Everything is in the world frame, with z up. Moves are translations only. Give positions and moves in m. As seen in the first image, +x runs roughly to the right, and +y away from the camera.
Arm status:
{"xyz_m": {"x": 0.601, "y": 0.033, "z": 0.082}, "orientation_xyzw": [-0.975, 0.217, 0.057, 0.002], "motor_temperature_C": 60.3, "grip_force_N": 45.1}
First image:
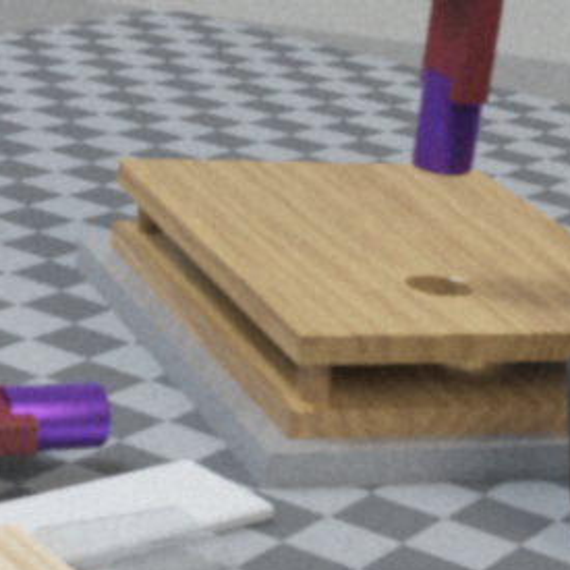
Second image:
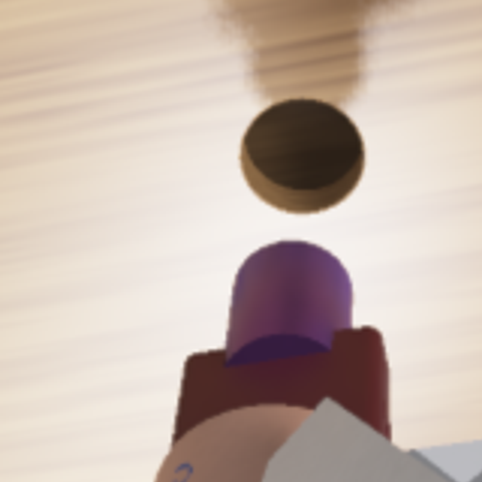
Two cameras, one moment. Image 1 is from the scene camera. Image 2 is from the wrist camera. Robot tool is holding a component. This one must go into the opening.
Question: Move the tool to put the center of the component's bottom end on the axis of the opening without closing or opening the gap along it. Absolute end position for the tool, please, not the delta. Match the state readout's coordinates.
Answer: {"x": 0.604, "y": 0.033, "z": 0.082}

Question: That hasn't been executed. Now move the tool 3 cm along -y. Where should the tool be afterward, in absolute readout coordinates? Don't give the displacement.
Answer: {"x": 0.601, "y": 0.003, "z": 0.082}
